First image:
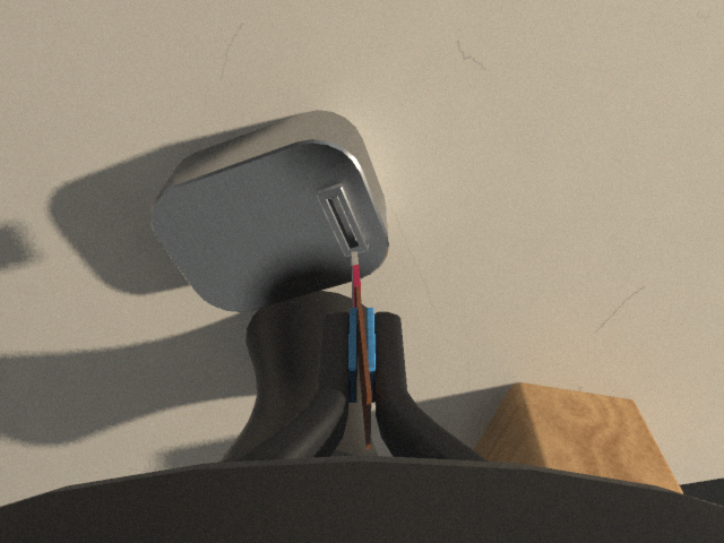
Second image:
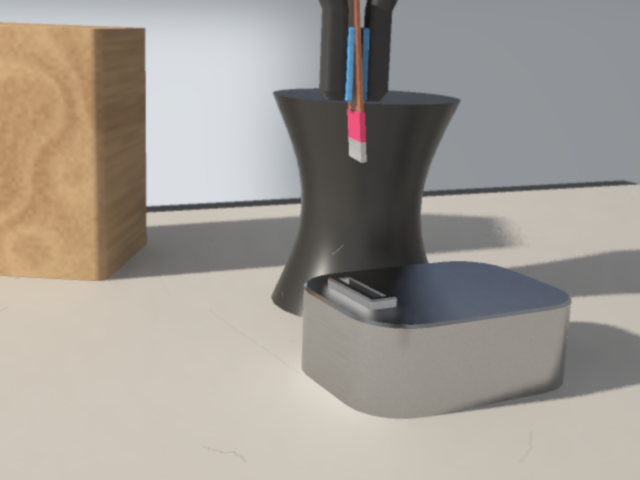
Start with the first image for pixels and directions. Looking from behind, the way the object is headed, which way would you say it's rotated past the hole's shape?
Clockwise.
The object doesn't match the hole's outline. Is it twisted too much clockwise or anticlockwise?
clockwise
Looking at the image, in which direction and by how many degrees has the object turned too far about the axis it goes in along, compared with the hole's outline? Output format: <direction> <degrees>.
clockwise 20
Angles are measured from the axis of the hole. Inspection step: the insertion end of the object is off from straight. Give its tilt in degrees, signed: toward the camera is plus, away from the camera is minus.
2°
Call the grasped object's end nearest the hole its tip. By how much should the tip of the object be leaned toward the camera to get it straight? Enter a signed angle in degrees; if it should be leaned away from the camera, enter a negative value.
-2°
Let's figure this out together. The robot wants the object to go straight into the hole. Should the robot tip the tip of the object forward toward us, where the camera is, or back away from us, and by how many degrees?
Back away from us, 2 degrees.
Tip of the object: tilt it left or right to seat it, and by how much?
Right by 4°
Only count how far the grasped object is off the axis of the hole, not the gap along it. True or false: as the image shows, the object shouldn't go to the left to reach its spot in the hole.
False
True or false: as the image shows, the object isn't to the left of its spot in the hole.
True
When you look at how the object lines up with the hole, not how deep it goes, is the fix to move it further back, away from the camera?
Yes
